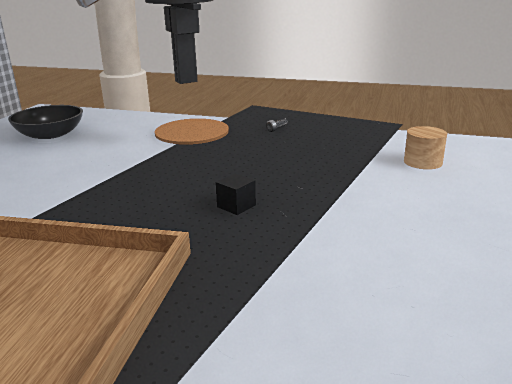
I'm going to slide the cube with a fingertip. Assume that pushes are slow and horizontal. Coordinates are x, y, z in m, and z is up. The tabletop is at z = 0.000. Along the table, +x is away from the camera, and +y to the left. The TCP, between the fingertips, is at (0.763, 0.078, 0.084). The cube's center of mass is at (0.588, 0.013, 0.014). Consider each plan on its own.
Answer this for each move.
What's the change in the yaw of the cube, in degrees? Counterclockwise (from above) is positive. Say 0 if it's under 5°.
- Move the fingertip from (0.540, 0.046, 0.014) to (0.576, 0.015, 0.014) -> 16
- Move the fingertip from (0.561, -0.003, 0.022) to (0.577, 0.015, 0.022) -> -23
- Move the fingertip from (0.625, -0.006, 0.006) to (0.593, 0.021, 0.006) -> 58
